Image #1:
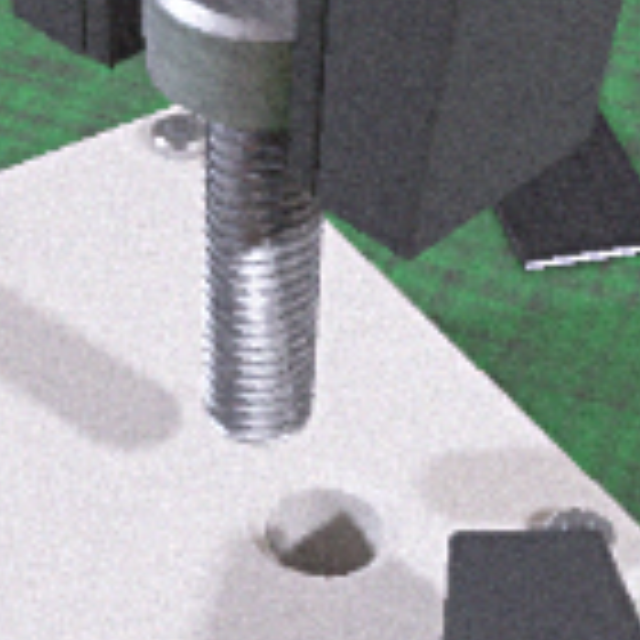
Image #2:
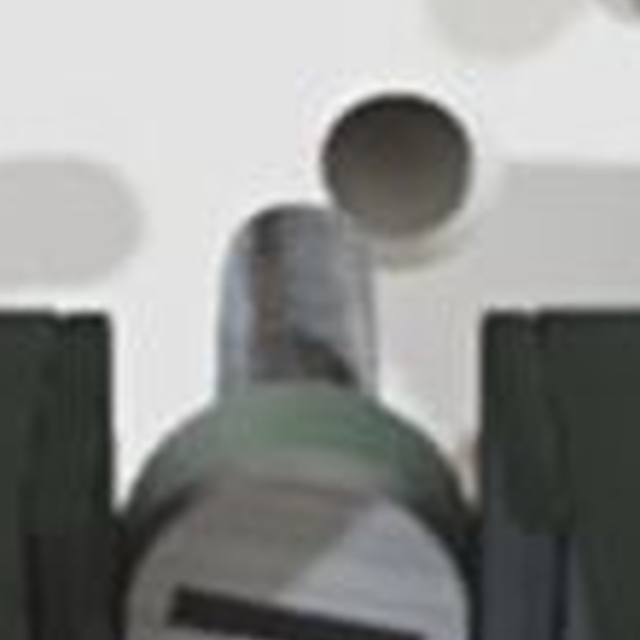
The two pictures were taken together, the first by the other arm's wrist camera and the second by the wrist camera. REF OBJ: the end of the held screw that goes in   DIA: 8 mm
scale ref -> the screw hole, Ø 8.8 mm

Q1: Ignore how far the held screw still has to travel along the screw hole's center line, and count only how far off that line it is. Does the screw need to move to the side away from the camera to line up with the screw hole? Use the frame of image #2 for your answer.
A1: No

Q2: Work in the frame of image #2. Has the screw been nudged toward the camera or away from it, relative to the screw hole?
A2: Away from it

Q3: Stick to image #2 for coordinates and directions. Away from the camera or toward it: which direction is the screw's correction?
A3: Toward the camera.

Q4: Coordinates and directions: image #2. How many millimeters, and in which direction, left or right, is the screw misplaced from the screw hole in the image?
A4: 6 mm, left

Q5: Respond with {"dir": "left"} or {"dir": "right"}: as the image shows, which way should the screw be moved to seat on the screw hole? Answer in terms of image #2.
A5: {"dir": "right"}

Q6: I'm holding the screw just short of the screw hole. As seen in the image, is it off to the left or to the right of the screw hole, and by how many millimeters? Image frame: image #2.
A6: To the left, 6 mm
